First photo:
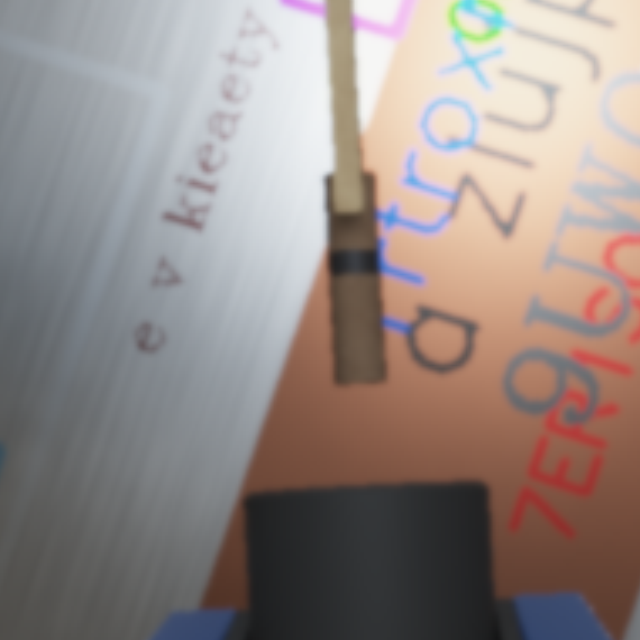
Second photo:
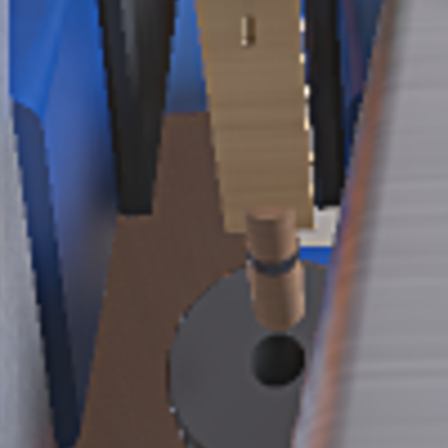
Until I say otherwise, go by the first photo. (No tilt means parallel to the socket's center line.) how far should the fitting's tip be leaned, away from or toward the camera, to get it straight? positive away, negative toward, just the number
-5°

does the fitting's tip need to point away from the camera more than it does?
no

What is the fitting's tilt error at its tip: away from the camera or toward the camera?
The tip is off by 5° away from the camera.

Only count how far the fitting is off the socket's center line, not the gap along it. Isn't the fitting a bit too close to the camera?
Yes
